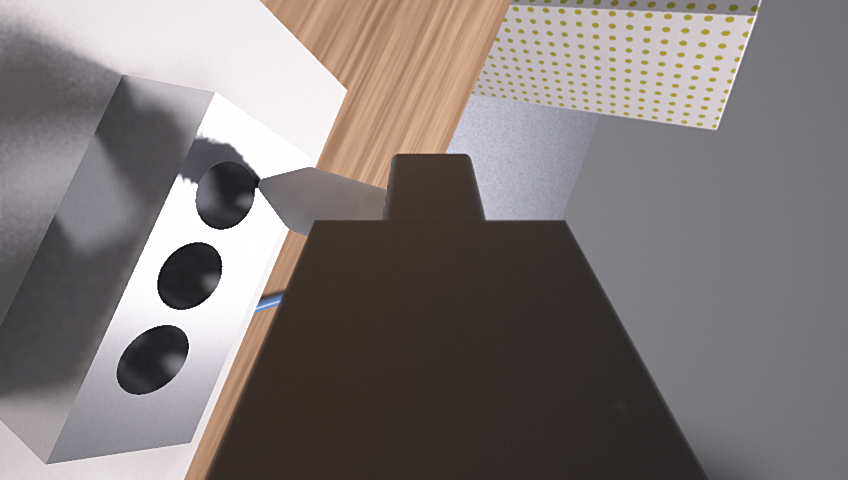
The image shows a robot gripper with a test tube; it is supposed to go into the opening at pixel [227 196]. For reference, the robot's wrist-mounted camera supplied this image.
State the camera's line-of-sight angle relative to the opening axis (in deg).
40 degrees
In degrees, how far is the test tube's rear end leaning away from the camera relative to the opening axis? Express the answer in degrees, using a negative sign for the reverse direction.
-1
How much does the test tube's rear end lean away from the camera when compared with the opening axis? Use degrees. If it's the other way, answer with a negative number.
-1
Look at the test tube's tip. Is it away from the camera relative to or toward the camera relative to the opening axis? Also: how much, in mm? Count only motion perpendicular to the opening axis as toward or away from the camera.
Away, 8.9 mm
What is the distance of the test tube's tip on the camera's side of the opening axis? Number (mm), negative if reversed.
-8.9
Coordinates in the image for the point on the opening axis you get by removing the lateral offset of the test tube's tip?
(230, 197)
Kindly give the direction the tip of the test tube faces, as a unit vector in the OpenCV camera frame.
[-0.83, -0.29, 0.47]
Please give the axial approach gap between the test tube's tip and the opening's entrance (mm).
1.3 mm
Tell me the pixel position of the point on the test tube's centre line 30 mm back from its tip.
(352, 216)
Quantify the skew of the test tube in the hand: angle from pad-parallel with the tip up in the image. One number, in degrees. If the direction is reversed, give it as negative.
1
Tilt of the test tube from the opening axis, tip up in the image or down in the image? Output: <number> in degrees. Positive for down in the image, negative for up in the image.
-2
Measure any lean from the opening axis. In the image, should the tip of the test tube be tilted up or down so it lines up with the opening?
down
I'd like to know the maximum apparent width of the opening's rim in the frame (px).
70 px
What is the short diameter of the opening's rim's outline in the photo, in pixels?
58 px
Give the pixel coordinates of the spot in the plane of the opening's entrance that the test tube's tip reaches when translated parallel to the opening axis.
(260, 184)
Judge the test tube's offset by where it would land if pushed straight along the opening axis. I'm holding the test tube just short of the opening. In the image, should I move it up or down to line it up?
down
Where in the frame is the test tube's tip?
(264, 185)
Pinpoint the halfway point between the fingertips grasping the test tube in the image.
(430, 241)
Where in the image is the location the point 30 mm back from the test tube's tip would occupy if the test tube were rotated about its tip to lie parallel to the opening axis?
(355, 213)
